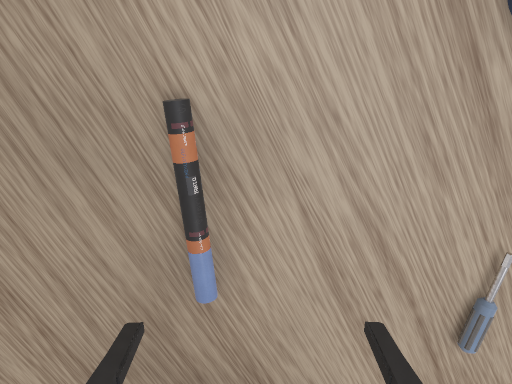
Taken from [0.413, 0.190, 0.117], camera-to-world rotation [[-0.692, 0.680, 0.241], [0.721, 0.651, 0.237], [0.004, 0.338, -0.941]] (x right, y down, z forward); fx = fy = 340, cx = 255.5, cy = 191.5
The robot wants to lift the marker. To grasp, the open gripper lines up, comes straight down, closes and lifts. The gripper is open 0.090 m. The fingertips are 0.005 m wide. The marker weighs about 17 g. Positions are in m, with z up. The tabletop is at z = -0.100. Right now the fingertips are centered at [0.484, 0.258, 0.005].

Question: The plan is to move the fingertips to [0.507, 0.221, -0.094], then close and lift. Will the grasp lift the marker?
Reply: Yes.

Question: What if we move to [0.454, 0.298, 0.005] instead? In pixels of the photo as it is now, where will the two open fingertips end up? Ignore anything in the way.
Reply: [266, 336] and [482, 336]
